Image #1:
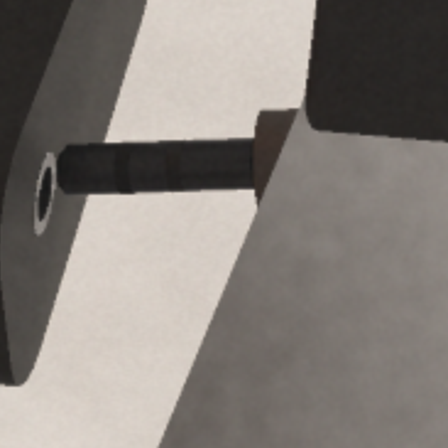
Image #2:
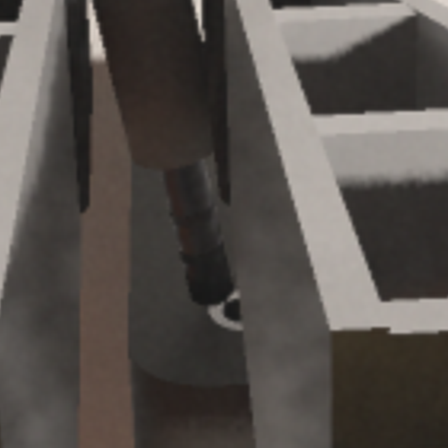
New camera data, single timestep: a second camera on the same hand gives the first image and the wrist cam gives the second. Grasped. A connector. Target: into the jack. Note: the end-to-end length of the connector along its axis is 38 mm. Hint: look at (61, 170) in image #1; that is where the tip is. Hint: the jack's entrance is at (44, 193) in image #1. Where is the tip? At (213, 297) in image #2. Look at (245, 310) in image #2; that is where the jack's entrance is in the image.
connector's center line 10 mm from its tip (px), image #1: (204, 165)
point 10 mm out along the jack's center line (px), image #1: (187, 205)
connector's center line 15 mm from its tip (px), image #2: (174, 134)
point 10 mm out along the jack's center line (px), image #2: (242, 201)
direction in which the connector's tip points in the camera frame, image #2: [0.20, 0.90, 0.39]
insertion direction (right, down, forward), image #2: [0.03, 0.92, 0.39]
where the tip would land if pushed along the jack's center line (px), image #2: (214, 312)
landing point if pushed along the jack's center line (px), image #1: (42, 168)
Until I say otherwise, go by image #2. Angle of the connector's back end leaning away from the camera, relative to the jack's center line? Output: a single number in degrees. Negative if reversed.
0
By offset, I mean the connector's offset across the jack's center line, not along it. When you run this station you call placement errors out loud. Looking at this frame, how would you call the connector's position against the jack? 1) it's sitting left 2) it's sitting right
1
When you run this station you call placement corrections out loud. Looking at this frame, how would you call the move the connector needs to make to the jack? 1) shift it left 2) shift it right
2
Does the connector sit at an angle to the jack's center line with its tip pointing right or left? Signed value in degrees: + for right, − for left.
+10
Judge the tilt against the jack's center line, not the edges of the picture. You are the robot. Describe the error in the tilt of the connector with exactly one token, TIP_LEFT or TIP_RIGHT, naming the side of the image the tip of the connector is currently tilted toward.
TIP_RIGHT
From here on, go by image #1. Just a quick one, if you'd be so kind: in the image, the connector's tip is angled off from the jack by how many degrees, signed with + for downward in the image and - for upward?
+6°
